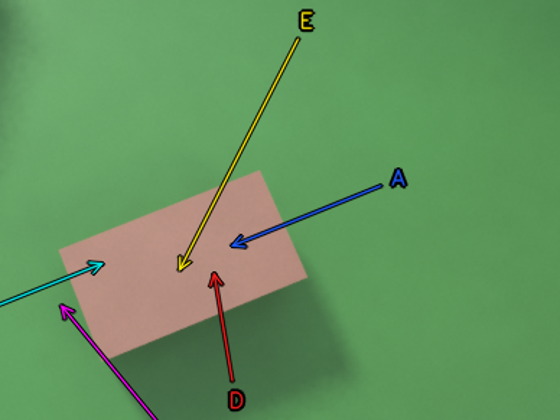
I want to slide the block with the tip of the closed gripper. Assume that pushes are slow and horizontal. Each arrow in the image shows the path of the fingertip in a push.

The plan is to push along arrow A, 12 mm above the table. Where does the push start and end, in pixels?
From (380, 185) to (232, 245)

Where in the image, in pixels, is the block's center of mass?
(179, 267)

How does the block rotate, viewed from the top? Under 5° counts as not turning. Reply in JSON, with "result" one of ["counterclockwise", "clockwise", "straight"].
{"result": "straight"}
